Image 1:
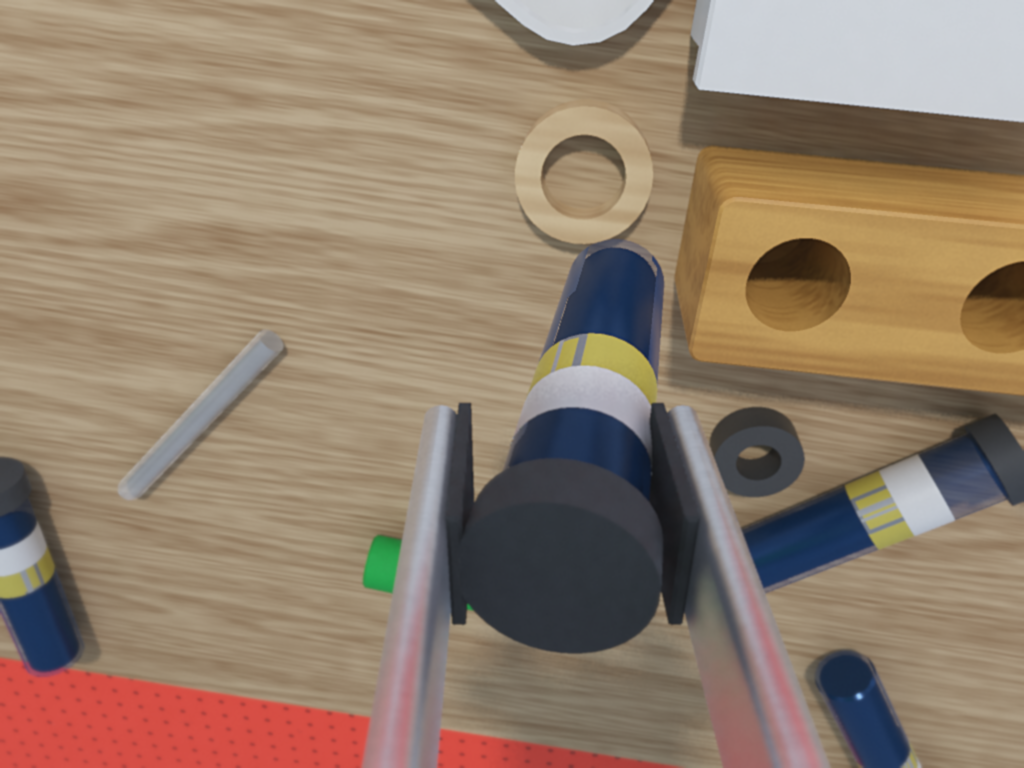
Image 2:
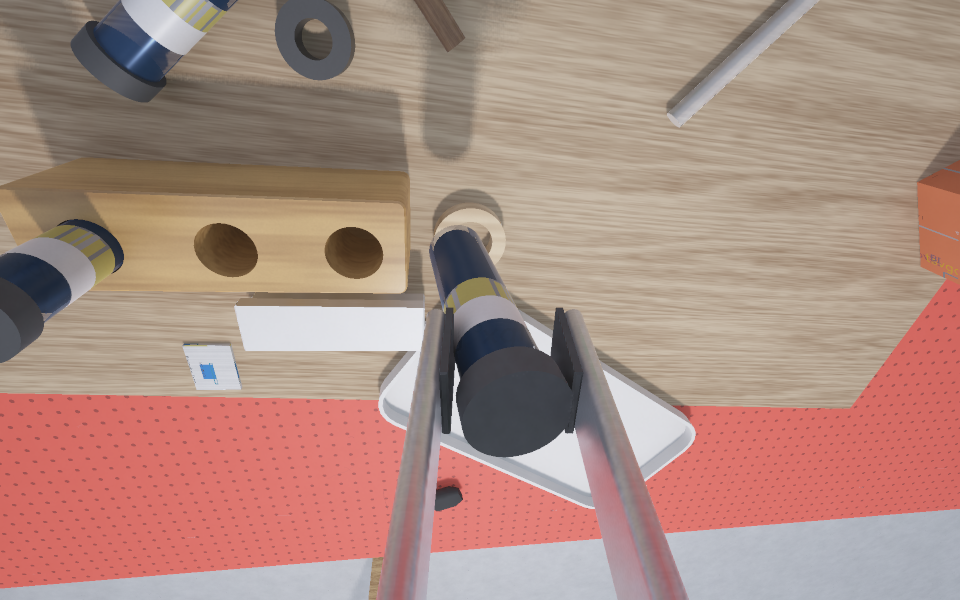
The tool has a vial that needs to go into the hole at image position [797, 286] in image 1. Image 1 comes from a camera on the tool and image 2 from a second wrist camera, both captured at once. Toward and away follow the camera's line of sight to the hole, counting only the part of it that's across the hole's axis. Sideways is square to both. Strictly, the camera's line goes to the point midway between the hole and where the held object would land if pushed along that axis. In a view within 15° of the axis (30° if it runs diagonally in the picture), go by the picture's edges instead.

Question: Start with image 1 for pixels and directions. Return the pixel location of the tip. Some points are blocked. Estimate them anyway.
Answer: (615, 283)
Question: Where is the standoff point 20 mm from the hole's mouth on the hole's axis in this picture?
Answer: (819, 326)
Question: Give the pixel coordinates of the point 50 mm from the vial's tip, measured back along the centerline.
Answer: (592, 400)
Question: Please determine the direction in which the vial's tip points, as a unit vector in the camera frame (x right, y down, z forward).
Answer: [0.19, -0.52, 0.83]
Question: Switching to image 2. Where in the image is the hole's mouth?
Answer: (354, 253)
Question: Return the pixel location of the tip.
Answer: (455, 249)
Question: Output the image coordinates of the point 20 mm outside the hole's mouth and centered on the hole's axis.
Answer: (346, 277)
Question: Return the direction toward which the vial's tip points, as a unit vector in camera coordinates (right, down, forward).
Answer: [-0.20, -0.50, 0.84]
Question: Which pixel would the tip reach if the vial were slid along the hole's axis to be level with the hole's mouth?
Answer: (455, 248)
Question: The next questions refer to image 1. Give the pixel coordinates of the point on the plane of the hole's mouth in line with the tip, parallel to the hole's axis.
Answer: (615, 281)
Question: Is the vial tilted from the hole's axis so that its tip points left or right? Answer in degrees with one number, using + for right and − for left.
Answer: 5.3
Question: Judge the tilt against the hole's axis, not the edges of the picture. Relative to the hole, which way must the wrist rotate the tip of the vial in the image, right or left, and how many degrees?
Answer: Left, 5.3 degrees
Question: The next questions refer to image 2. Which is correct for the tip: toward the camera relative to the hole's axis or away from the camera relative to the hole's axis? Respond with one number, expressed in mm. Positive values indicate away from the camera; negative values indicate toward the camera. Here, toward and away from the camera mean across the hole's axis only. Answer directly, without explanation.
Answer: -7.5
